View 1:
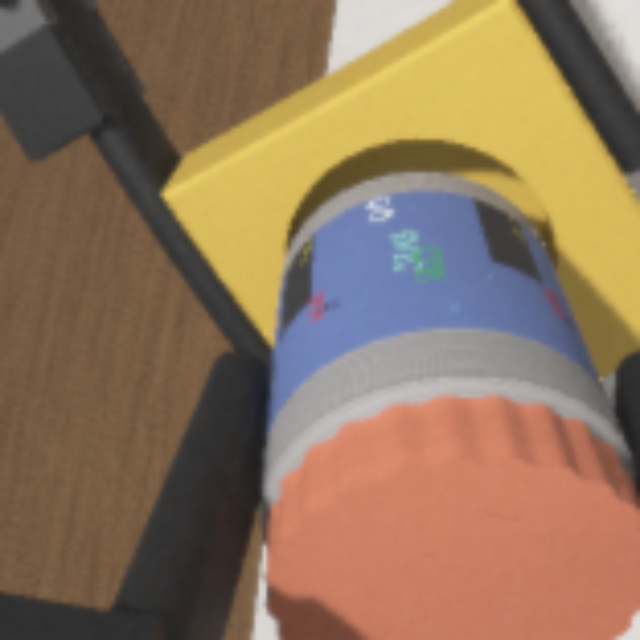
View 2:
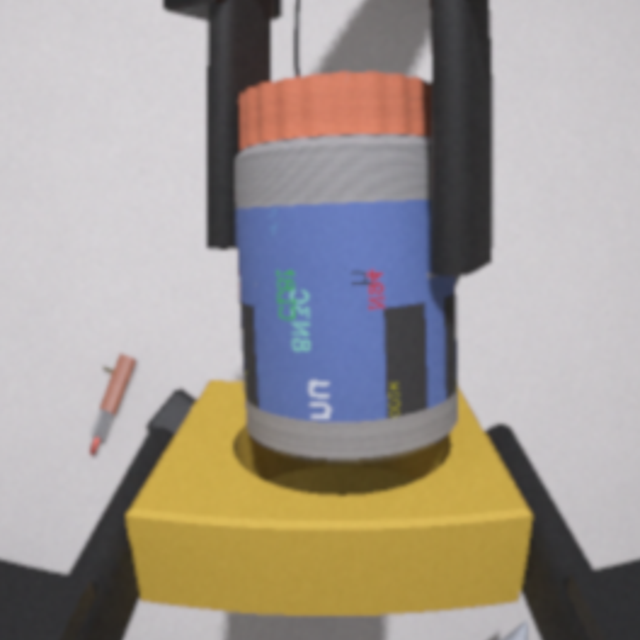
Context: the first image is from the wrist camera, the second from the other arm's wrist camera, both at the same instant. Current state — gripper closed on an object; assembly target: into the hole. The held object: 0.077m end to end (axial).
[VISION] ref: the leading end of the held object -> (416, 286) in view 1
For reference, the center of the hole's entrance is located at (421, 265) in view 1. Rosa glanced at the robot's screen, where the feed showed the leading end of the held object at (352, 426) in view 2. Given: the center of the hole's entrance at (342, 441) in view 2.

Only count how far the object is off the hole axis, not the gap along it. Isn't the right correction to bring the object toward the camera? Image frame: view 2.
Yes
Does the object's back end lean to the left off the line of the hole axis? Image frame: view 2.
yes
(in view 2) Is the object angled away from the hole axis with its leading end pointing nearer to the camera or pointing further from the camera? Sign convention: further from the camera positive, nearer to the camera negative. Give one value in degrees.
-5
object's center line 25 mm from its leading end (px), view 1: (427, 363)
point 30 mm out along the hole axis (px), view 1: (421, 347)
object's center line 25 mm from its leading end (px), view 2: (348, 323)
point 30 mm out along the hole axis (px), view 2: (341, 318)
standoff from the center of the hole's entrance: 2.8 mm
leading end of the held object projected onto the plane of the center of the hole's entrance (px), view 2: (352, 437)
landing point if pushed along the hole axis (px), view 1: (416, 280)
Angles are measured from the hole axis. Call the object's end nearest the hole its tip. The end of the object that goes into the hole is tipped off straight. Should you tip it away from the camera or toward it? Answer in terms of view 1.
away
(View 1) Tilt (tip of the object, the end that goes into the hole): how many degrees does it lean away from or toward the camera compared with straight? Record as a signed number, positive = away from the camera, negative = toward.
-3°
